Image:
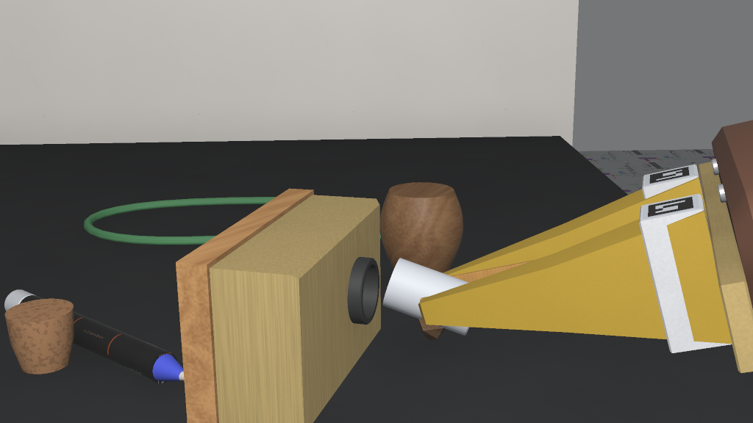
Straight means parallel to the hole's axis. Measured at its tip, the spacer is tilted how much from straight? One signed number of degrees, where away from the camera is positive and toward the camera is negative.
-9°
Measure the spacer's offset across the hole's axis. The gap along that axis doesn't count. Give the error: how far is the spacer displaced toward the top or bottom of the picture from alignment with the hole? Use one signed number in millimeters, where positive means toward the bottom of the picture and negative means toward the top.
-3.6 mm
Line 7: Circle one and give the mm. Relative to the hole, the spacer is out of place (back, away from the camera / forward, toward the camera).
Back, away from the camera, 8.8 mm
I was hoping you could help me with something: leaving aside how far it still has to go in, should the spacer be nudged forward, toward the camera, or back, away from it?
forward
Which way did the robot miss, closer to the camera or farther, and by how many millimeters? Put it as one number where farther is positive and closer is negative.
+8.8 mm
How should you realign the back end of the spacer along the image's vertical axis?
Tilt it up
